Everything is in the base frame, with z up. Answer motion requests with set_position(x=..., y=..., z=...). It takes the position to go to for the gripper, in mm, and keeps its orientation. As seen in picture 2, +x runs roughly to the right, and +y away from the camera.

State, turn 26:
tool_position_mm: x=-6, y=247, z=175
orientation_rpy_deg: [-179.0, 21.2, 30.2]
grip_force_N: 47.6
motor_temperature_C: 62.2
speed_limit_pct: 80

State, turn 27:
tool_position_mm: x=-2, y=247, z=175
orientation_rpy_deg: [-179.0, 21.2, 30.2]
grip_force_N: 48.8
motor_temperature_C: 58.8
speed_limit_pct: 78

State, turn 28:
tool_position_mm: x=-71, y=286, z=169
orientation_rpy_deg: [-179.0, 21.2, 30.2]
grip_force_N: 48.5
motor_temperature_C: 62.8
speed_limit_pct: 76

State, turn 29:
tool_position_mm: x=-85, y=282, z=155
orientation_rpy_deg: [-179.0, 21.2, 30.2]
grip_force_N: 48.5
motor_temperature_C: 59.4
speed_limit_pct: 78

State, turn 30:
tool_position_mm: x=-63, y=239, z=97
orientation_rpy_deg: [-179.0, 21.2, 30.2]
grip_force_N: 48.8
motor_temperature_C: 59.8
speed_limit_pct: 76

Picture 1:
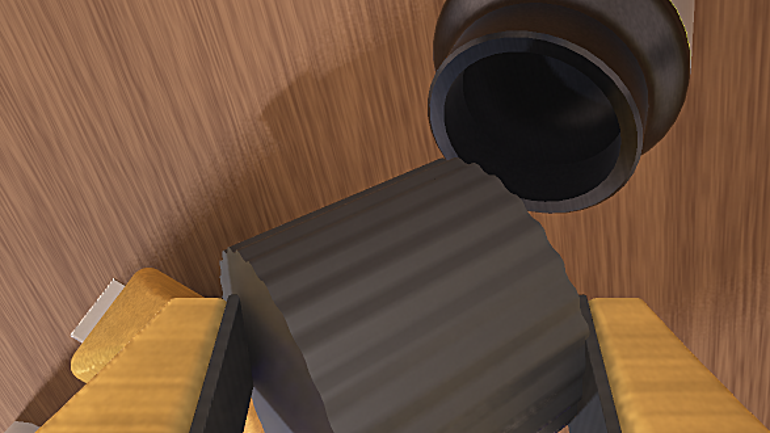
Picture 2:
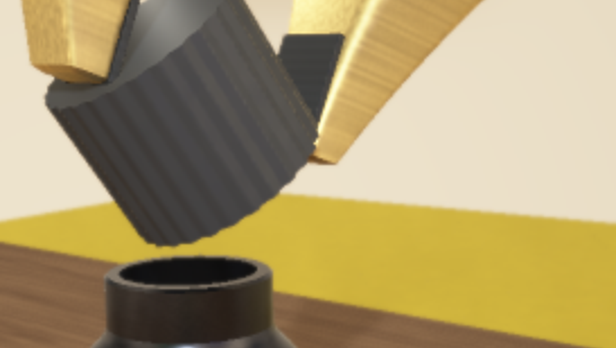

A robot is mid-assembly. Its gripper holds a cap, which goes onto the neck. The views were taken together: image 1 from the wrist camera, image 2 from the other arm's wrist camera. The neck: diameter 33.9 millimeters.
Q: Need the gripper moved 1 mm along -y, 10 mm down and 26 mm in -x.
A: set_position(x=-89, y=238, z=87)
